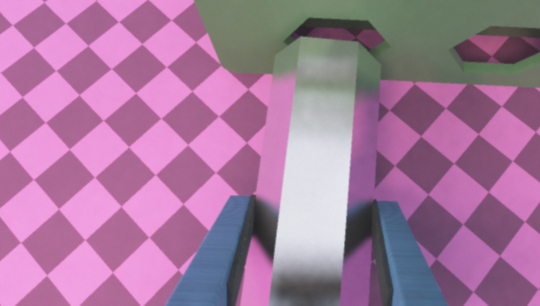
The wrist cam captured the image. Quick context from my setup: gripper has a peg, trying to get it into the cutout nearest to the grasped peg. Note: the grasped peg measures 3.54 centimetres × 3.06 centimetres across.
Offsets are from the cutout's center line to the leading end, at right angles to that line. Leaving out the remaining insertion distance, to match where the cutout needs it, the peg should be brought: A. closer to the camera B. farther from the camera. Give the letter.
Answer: A
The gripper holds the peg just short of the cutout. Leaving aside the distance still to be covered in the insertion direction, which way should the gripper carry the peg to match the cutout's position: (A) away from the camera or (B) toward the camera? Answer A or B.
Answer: B
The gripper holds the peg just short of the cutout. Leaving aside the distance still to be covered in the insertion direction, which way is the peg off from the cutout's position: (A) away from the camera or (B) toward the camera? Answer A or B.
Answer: A
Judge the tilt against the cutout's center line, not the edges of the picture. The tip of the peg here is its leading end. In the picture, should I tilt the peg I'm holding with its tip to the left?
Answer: Yes
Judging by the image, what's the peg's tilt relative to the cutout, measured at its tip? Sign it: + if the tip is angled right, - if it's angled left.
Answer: 2°
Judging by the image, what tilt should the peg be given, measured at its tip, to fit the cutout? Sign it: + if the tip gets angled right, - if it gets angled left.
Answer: -2°
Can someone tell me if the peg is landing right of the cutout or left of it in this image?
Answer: It's landing left of it.
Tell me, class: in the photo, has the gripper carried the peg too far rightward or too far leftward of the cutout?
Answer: It has carried it too far leftward.
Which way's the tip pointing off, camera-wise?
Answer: Toward the camera.
